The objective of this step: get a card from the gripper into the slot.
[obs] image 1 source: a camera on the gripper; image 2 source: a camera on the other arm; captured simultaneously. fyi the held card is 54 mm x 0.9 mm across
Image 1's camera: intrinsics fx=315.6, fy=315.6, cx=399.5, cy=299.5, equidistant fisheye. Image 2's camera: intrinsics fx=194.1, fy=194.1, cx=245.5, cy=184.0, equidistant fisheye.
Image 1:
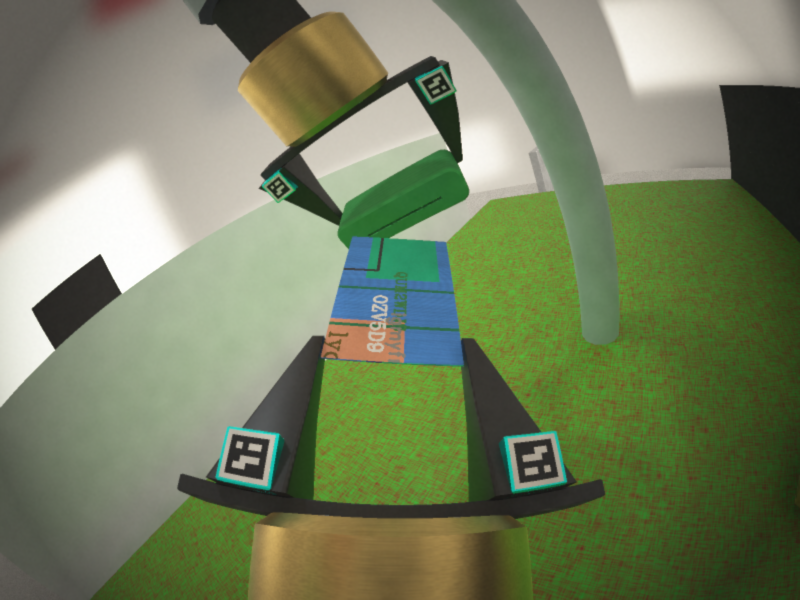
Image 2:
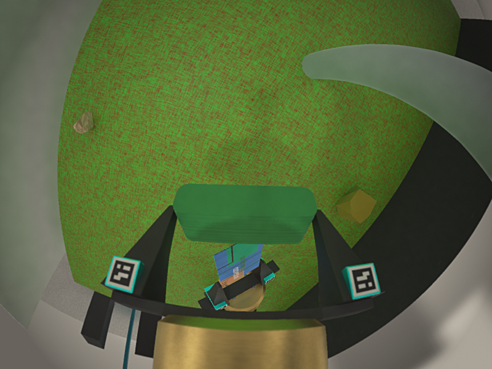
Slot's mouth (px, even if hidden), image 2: (244, 227)

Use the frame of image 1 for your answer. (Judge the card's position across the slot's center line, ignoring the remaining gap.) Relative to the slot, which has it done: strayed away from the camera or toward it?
away
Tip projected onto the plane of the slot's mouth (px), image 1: (399, 219)
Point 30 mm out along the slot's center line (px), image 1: (404, 245)
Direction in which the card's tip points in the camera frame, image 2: [0.02, -0.75, -0.67]
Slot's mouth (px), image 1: (403, 217)

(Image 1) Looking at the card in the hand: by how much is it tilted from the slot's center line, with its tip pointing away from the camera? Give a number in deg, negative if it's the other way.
+3

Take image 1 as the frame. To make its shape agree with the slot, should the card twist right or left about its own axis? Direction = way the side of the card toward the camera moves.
Left

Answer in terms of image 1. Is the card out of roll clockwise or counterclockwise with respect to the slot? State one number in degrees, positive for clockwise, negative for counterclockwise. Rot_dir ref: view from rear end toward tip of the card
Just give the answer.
+35

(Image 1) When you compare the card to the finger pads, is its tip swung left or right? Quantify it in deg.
Right, 2 deg
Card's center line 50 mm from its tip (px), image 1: (395, 297)
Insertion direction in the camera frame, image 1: [-0.01, -0.72, 0.70]
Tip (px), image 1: (399, 239)
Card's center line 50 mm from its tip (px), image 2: (240, 264)
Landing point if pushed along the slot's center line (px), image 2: (240, 227)
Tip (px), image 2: (240, 241)

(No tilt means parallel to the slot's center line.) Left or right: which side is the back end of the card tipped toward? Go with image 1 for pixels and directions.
Left
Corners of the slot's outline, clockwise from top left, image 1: (368, 235), (439, 197), (440, 199), (370, 236)

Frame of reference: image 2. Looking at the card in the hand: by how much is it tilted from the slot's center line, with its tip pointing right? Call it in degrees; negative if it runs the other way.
0

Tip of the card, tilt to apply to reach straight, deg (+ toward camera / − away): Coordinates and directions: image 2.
4°

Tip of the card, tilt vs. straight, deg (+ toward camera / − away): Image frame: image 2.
-4°
